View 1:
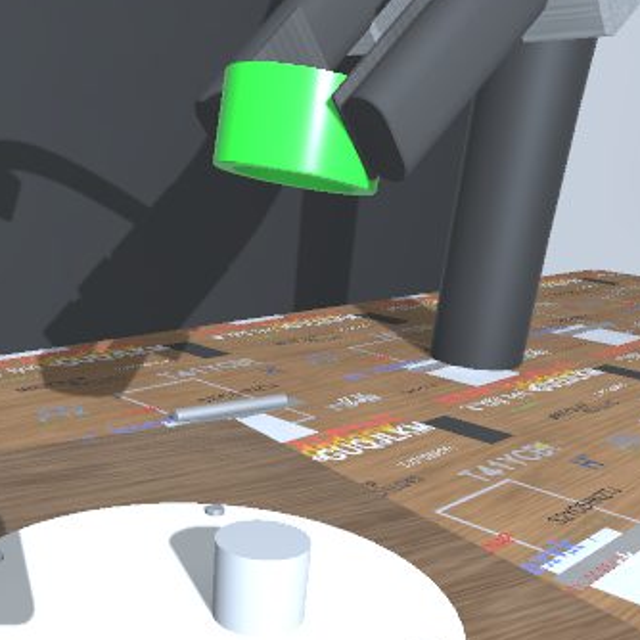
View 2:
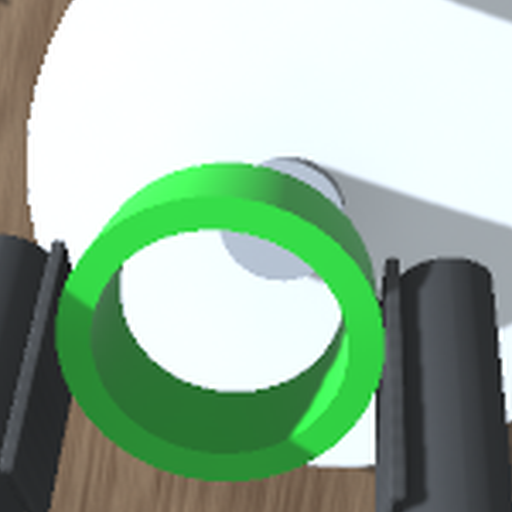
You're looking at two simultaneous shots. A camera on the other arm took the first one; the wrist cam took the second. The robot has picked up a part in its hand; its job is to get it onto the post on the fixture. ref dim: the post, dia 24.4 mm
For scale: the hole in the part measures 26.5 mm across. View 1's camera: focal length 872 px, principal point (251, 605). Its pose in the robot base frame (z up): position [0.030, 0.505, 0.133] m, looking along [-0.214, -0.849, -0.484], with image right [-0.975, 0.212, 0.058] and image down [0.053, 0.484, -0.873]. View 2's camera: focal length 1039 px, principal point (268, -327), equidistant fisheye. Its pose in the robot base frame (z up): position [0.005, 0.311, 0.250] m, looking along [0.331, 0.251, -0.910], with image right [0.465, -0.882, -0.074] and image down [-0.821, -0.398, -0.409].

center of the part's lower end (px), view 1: (294, 179)
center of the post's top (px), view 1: (263, 539)
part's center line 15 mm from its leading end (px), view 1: (308, 97)
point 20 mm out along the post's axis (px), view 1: (268, 463)
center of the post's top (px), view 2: (281, 221)
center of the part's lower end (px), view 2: (231, 295)
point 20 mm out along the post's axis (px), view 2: (274, 232)
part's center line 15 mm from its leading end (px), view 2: (219, 339)
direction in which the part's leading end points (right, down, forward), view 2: [0.05, 0.25, 0.97]
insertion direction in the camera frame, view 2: [0.07, 0.41, 0.91]
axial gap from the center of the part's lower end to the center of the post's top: 81.4 mm
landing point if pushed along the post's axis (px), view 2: (277, 224)
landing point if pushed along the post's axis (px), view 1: (267, 539)
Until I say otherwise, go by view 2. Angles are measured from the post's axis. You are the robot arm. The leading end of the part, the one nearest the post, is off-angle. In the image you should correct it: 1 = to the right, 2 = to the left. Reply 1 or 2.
1
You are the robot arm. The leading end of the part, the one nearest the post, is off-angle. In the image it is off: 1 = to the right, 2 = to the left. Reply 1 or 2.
2
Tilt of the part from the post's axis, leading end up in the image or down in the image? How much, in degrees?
up, 9 deg
